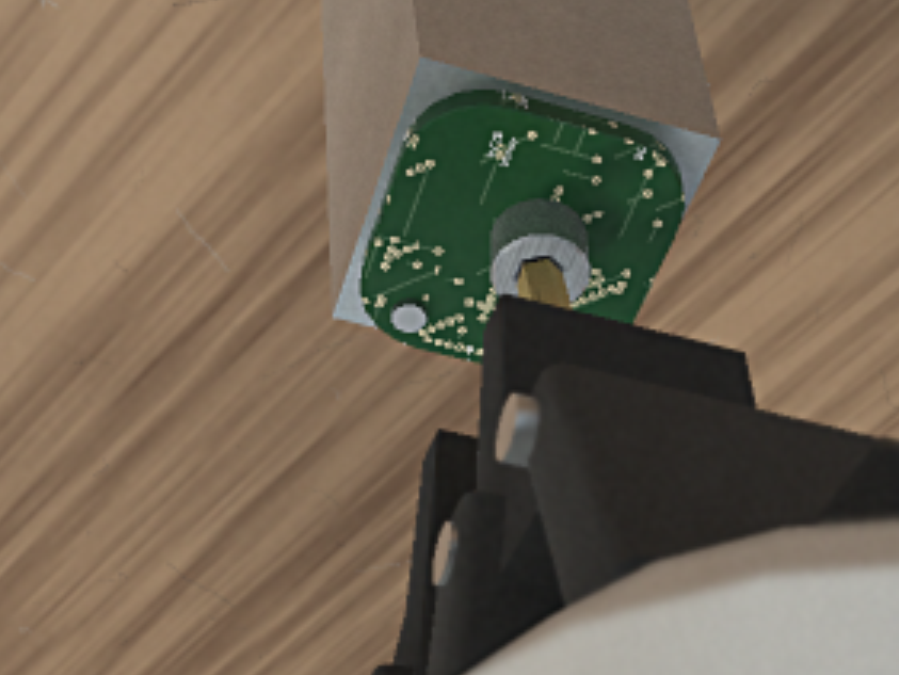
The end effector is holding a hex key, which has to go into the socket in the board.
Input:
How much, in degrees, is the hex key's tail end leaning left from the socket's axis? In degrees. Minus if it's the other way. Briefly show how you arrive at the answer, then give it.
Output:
Tip at [539, 278]
10 mm back along its center line: [550, 324]
If it were straight, that would be at [542, 337]
The difference has a component of 8.7 px right
At about 9.62 px/mm, that's 8.7 / 9.62 = 0.9 mm
Its tail end leans asin(0.9 / 10) = 5° that way, so its tip points left
So: -5
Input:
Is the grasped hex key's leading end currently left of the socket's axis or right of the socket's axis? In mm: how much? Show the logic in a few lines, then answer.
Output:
Tip at [539, 278], socket at [540, 276]
Gap along the axis ≈ 5.6 mm
Pushed straight in, it lands at [538, 247]
Its miss has a component of 1.1 px left
Scale that way ≈ 8.8 px/mm
Offset = 1.1 / 8.8 = 0.1 mm
So: left, 0.1 mm
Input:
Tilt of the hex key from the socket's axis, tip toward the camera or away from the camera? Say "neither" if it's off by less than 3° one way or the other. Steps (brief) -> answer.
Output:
If it were straight, the hex key would be seen about 38° from end-on
It's seen about 29° from end-on
Its tail end leans 38 - 29 = 9° toward the camera, so its tip points away from the camera
So: away
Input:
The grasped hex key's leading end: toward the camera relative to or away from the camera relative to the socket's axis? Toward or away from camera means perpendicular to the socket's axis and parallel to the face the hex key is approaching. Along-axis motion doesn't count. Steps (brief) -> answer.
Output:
Tip at [539, 278], socket at [540, 276]
Gap along the axis ≈ 5.6 mm
Pushed straight in, it lands at [538, 247]
Its miss has a component of 29.4 px toward the camera
Scale that way ≈ 6.98 px/mm
Offset = 29.4 / 6.98 = 4.2 mm
So: toward
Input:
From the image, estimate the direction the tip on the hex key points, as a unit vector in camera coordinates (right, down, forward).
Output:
[-0.10, -0.41, 0.91]
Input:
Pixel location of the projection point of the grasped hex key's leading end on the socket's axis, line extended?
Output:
[542, 307]
